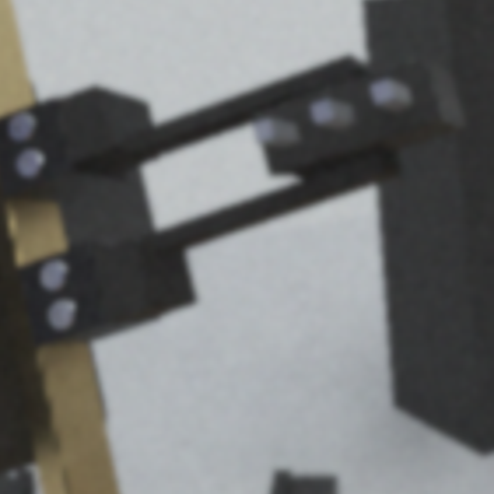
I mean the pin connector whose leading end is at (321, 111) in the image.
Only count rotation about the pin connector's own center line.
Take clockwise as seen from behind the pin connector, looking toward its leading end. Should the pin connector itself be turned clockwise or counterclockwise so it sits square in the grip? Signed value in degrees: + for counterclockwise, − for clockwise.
-2
